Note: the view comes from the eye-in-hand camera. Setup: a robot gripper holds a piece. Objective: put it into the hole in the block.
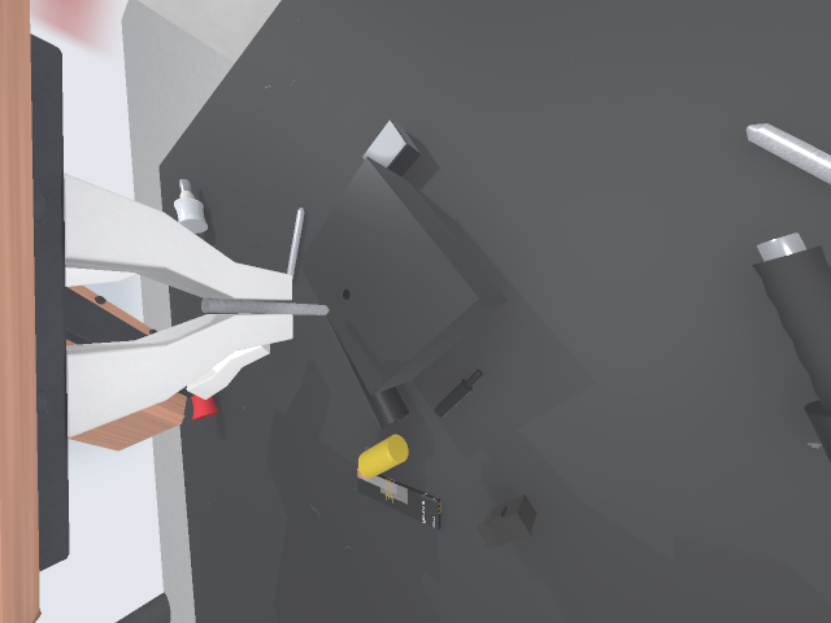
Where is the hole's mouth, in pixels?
(346, 294)
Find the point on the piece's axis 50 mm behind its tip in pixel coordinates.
(221, 306)
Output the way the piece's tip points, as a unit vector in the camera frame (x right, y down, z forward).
[0.47, 0.03, 0.88]
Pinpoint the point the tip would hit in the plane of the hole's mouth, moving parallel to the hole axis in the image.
(339, 310)
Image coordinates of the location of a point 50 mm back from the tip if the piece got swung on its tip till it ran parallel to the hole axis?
(214, 312)
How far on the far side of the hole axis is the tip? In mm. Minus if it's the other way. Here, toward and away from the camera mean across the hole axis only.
5.2
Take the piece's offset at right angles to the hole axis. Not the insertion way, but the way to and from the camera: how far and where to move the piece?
5.2 mm closer to the camera
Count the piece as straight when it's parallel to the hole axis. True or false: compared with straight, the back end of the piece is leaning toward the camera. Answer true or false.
true
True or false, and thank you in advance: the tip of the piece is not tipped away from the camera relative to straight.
False
